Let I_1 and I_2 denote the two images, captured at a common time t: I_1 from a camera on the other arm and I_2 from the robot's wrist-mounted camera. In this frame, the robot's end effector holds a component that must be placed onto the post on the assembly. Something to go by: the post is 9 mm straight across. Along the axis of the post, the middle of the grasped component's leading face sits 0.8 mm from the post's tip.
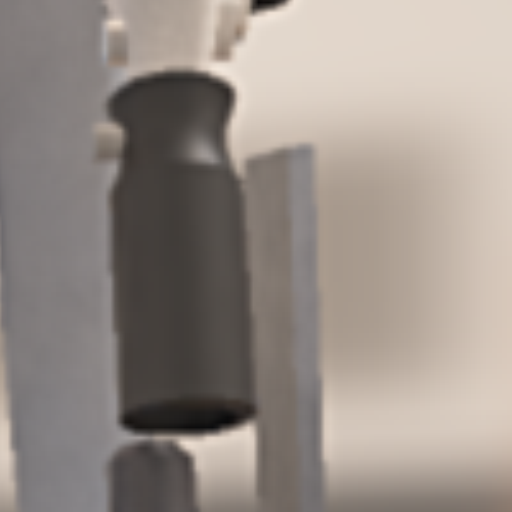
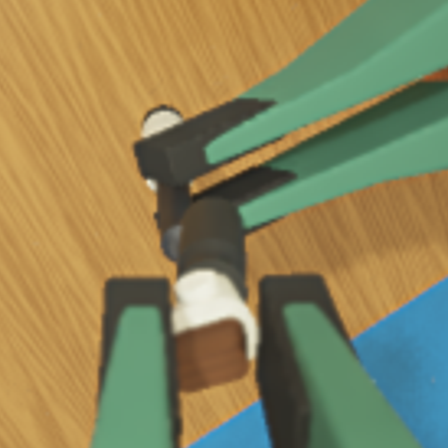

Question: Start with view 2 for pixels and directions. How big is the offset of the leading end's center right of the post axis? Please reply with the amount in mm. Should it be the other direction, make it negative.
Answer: 7.3
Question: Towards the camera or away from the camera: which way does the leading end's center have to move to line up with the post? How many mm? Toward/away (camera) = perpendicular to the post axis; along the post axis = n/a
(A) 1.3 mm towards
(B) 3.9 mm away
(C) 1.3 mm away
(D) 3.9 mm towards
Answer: B
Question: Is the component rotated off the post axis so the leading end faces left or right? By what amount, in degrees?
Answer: 6° right
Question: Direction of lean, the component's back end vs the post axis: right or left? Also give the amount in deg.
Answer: 6° left
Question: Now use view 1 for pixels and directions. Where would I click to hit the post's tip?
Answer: (148, 444)
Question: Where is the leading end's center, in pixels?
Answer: (187, 420)
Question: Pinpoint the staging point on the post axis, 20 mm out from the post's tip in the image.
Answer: (135, 249)
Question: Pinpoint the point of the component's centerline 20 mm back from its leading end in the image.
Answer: (177, 222)
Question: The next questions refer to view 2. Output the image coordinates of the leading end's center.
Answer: (212, 226)
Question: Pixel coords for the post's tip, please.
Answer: (182, 247)
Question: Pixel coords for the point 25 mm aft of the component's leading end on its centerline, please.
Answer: (211, 276)
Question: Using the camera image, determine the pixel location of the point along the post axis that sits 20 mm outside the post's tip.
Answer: (188, 288)
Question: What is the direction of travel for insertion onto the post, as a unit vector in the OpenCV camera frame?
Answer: [-0.03, -0.34, 0.94]
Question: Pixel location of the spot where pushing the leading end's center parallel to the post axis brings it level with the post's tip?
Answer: (212, 224)
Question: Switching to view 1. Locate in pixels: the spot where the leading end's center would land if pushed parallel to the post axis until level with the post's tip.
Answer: (188, 429)
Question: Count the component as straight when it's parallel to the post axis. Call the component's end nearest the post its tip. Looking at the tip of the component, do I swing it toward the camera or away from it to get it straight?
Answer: Away
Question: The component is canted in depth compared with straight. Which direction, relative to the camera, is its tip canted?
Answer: Toward the camera
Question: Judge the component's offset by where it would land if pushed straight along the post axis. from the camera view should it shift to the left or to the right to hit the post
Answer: to the left
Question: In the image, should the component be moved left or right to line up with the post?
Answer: Left
